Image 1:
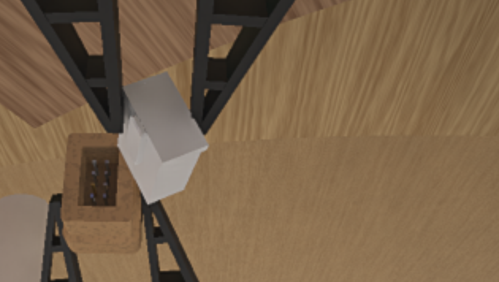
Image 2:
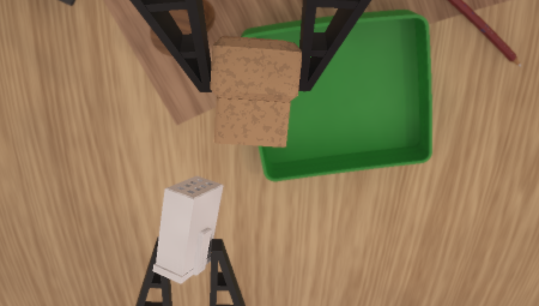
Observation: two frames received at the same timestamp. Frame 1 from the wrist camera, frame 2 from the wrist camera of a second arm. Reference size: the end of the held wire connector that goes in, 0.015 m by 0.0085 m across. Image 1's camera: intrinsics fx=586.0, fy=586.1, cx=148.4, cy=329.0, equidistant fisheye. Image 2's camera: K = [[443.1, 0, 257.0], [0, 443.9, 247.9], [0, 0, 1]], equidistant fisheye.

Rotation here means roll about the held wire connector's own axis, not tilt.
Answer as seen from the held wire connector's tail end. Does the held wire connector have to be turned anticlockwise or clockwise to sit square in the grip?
Clockwise
